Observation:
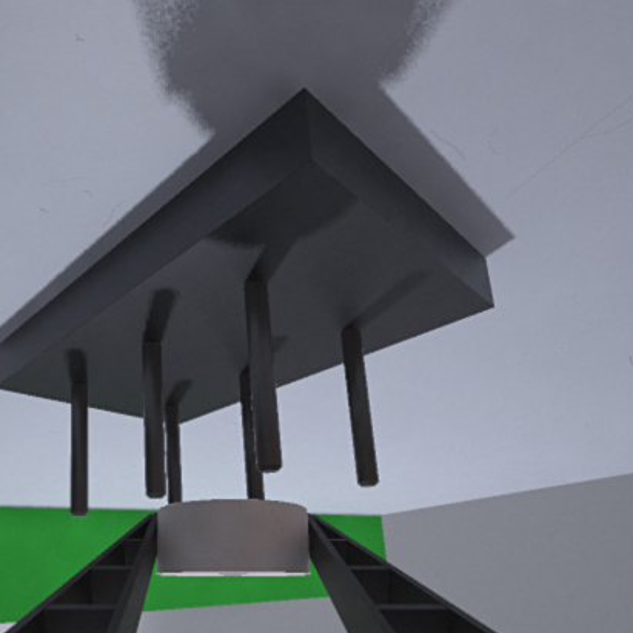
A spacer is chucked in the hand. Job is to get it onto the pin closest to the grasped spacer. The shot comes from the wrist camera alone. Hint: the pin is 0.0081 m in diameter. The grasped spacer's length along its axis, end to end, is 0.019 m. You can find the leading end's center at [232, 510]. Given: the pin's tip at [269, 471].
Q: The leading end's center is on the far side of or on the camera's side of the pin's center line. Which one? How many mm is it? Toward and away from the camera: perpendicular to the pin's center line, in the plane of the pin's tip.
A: Hard to tell from this view: somewhere between 3.0 mm to the camera's side and 8.0 mm to the far side. A closer look or another angle would help.
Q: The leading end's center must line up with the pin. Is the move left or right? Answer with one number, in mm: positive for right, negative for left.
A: 12.4
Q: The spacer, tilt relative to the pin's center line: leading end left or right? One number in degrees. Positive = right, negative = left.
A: 3
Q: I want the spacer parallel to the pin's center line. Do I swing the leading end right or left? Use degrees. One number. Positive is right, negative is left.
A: -3
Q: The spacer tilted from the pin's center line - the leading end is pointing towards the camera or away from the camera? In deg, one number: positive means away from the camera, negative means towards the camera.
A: 1
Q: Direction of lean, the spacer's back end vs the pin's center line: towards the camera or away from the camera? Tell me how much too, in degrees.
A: 1° towards
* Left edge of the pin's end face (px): [261, 472]
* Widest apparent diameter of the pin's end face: 17 px
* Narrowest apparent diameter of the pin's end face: 3 px
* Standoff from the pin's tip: 10.9 mm
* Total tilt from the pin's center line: 3°
